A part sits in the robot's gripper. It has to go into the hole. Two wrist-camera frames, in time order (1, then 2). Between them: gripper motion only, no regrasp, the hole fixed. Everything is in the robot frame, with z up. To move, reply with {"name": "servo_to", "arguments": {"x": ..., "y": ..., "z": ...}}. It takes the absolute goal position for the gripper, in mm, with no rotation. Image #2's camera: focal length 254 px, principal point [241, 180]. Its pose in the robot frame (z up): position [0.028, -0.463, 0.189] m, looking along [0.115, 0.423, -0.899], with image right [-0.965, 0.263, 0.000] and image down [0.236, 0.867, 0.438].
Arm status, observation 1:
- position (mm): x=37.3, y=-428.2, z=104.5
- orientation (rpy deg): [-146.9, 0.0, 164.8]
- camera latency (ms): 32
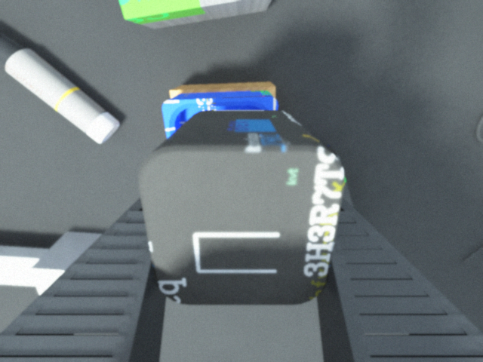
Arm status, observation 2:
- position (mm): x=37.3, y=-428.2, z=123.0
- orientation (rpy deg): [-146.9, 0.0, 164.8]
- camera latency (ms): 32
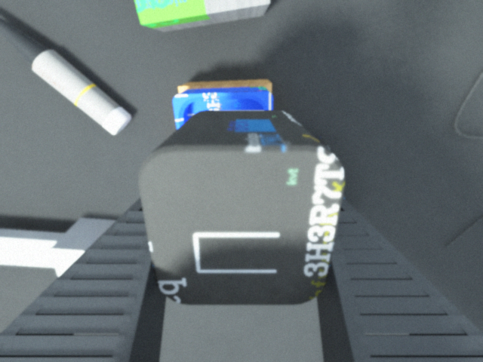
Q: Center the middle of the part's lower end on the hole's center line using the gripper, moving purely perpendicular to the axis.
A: {"name": "servo_to", "arguments": {"x": 46.1, "y": -427.8, "z": 123.0}}
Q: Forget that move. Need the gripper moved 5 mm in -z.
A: {"name": "servo_to", "arguments": {"x": 37.3, "y": -428.2, "z": 118.0}}
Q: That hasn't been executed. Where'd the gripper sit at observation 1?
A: x=37.3, y=-428.2, z=104.5
